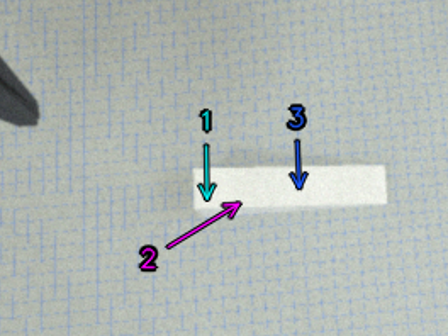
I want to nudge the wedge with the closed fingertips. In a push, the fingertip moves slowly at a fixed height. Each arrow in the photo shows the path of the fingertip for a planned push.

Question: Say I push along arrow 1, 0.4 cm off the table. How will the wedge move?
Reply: It slides, and turns counterclockwise by about 20° (seen from above).
